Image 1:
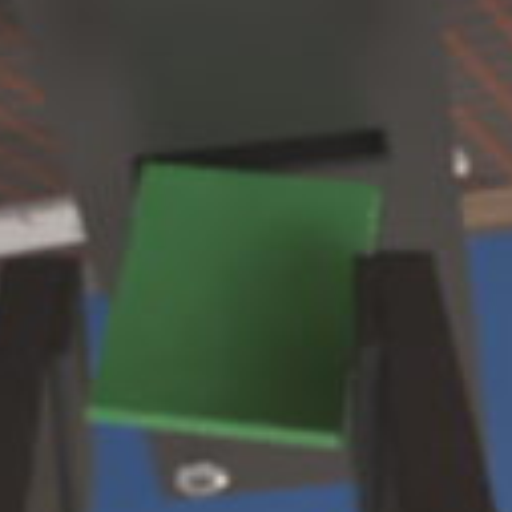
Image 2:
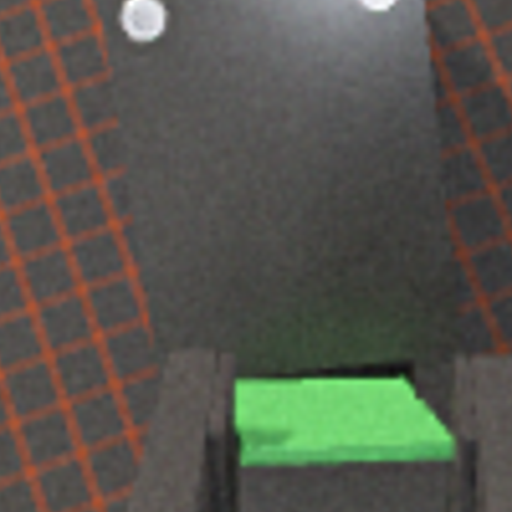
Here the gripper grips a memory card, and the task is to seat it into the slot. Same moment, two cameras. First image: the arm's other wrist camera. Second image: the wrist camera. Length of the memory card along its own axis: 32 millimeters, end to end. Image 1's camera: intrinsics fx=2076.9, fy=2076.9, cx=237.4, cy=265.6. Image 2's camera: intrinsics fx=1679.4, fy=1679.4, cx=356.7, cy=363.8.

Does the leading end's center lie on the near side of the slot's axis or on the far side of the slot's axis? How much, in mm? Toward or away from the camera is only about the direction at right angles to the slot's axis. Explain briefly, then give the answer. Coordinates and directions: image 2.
Image 2: leading end at [312, 387], slot at [313, 389]
Image 1: leading end at [260, 180], slot at [259, 160]
Let g be the gap along the axis, d the offset away from image 2's camera, and s the offset to the right in image 2
s ≈ -0.2 mm
In image 2 it looks -0.3 mm out along the axis: 0.27 g + 0.96 d = -0.3
In image 1 it looks 2.0 mm out along the axis: 0.69 g - 0.72 d - 0.05 s = 2.0
Solving: g = 2.0 mm, d = -0.9 mm
=> 0.9 mm to the near side

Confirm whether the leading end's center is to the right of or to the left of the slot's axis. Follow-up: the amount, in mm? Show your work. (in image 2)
Leading end at [312, 387], slot at [313, 389]
Gap along the axis ≈ 2.0 mm
Pushed straight in, it lands at [312, 383]
Its miss has a component of 1.5 px left
Scale that way ≈ 7.56 px/mm
Offset = 1.5 / 7.56 = 0.2 mm
=> 0.2 mm left

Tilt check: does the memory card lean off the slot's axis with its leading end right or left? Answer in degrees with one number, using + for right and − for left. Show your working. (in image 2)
Leading end at [312, 387]
30 mm back along its center line: [347, 448]
If it were straight, that would be at [306, 457]
The difference has a component of 40.0 px right
At about 8.78 px/mm, that's 40.0 / 8.78 = 4.6 mm
Its tail end leans asin(4.6 / 30) = 9° that way, so its leading end points left
=> -9

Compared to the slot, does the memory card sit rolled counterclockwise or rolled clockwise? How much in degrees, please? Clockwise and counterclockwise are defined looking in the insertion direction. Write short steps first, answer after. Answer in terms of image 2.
Across its leading end, its midline runs from [220, 389] to [402, 384]
Matched to the slot, that would run from [221, 401] to [401, 372]
So it's rolled about 8° clockwise
=> 8° clockwise

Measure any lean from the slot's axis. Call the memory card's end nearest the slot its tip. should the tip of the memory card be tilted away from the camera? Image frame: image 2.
no

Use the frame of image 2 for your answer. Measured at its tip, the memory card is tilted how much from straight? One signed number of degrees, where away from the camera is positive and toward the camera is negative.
+3°
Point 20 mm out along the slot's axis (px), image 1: [261, 304]
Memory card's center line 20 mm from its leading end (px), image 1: [231, 329]
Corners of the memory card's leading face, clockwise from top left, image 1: [145, 162], [377, 184], [376, 198], [146, 176]
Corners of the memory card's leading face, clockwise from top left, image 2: [220, 381], [402, 377], [401, 392], [220, 397]
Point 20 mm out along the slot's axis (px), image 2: [310, 434]
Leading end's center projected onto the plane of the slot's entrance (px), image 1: [260, 166]
